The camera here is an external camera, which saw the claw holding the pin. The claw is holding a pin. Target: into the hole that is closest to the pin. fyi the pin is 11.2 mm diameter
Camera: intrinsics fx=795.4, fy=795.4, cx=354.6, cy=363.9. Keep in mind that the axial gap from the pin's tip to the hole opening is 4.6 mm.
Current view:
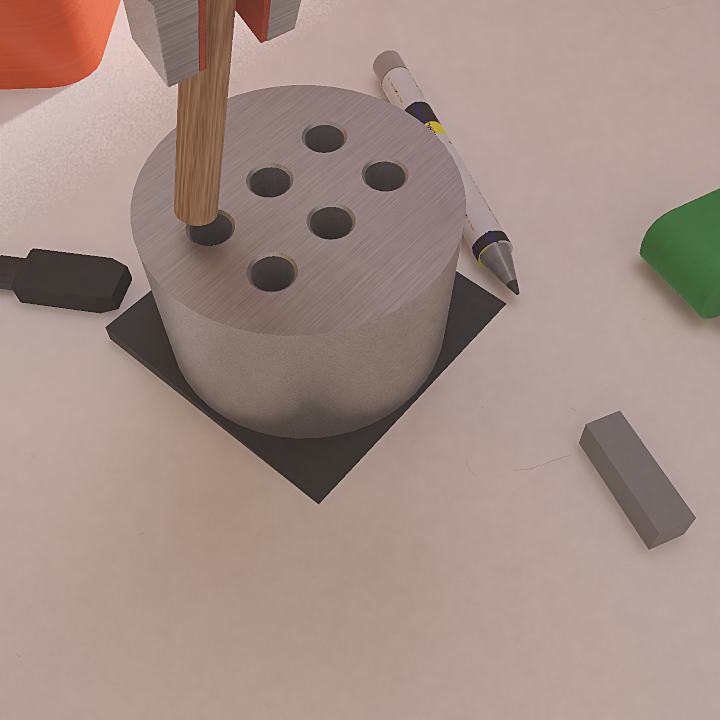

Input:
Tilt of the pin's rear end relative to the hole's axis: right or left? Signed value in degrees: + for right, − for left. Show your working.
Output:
Tip at (195, 215)
50 mm back along its center line: (206, 38)
If it were straight, that would be at (156, 53)
The difference has a component of 52.6 px right
At about 4.74 px/mm, that's 52.6 / 4.74 = 11.1 mm
Its rear end leans asin(11.1 / 50) = 13° that way, so its tip points left
Final answer: 13

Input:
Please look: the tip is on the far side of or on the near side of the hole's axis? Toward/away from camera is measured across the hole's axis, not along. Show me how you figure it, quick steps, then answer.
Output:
Tip at (195, 215), hole at (210, 227)
Gap along the axis ≈ 4.6 mm
Pushed straight in, it lands at (198, 227)
Its miss has a component of 2.5 px to the far side
Scale that way ≈ 2.82 px/mm
Offset = 2.5 / 2.82 = 0.9 mm
Final answer: far side

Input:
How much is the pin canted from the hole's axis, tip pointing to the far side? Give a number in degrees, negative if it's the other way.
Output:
-5
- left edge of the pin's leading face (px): (180, 216)
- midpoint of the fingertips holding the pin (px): (215, 32)
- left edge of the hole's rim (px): (189, 231)
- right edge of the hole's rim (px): (231, 223)
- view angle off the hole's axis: 42°
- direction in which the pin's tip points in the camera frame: [-0.20, 0.62, 0.76]
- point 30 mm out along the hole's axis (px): (191, 142)
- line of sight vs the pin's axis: 49°
